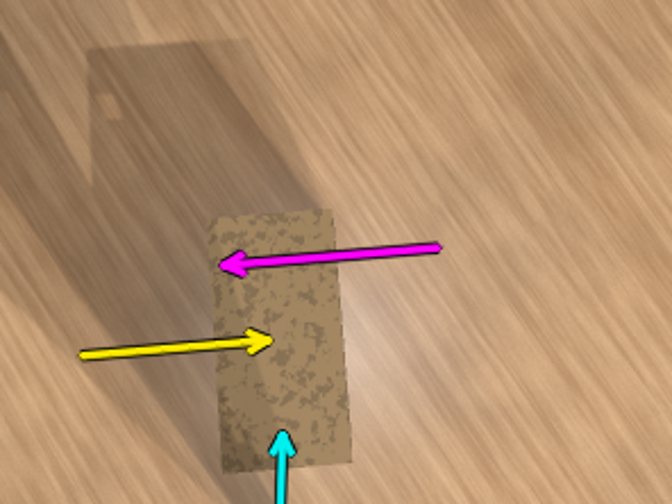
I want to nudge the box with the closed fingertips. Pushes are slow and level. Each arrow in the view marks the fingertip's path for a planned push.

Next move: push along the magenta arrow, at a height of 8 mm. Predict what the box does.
It slides, and turns counterclockwise by about 55° (seen from above).
